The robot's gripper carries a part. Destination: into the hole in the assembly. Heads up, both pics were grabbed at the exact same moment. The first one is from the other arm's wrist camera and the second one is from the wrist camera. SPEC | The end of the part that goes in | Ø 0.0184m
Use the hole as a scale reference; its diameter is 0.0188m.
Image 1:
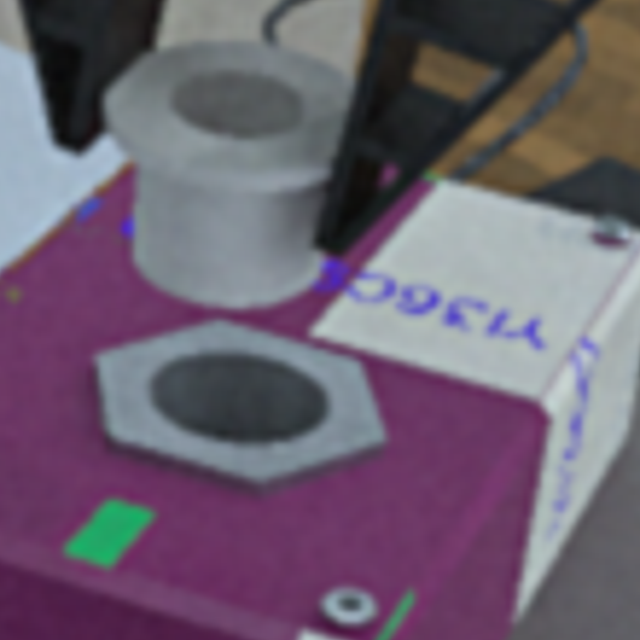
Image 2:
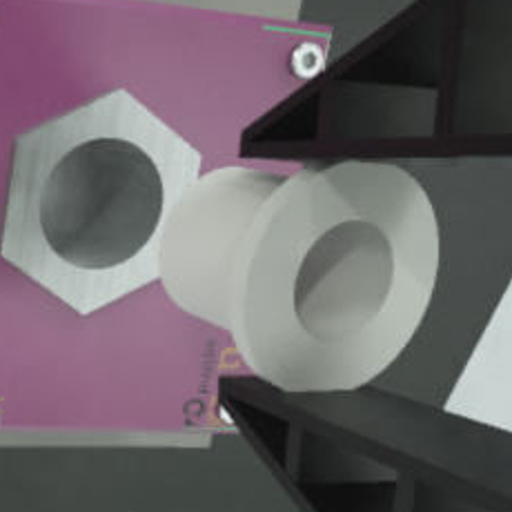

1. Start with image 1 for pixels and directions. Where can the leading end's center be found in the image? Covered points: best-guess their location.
[228, 254]

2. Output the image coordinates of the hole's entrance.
[239, 396]

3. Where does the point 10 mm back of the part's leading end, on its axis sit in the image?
[234, 165]

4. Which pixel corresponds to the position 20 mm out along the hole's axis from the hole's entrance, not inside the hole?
[258, 221]

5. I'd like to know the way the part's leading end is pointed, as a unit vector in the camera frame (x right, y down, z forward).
[-0.07, 0.80, 0.60]

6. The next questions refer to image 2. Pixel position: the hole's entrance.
[102, 204]

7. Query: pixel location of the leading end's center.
[223, 243]

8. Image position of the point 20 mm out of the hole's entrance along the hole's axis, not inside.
[188, 236]

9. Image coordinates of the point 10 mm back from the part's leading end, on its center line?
[291, 265]

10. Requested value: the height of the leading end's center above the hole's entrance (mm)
18.7

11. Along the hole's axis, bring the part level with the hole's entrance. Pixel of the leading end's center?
[138, 212]

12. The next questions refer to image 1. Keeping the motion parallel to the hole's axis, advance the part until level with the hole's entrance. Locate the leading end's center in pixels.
[210, 419]

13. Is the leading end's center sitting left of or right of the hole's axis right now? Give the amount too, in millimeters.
2.6 mm left

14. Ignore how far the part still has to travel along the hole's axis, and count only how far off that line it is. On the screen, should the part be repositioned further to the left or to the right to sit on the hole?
It should be repositioned further to the right.

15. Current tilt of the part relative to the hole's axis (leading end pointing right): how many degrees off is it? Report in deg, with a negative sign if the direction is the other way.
2

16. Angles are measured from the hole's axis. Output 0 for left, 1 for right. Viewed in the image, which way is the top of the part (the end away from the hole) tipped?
0

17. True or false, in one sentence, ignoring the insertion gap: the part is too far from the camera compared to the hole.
False, it is not too far from the camera.

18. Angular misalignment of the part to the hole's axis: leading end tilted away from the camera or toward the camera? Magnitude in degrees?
6° away

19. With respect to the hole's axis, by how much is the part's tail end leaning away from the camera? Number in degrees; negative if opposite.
-6
